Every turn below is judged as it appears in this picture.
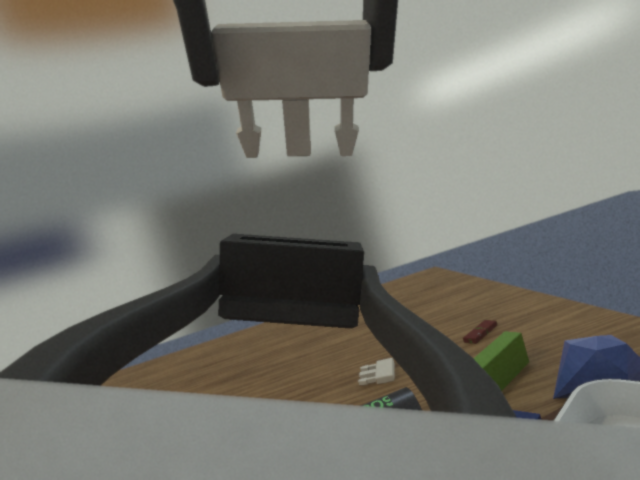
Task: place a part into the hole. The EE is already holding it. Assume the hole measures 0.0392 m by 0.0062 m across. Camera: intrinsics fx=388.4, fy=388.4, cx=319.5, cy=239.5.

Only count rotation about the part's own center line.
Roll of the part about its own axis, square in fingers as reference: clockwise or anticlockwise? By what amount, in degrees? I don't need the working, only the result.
Clockwise, 12.4°
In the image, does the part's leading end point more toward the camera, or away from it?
Away
